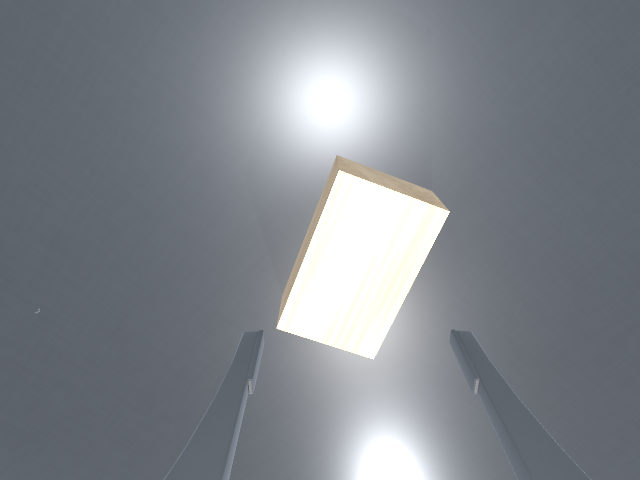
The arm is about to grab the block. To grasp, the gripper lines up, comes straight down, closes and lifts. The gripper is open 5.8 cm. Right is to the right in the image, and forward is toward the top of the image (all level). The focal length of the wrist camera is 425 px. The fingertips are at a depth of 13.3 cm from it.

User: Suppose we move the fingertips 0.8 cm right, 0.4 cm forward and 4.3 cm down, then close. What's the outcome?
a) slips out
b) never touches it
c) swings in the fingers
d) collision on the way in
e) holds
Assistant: b

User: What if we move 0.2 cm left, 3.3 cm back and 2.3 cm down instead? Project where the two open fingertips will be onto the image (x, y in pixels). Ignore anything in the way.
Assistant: (269, 371) and (418, 371)

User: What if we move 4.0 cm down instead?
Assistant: (277, 277) and (422, 276)

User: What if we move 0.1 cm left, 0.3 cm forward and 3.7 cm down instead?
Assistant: (272, 274) and (421, 273)
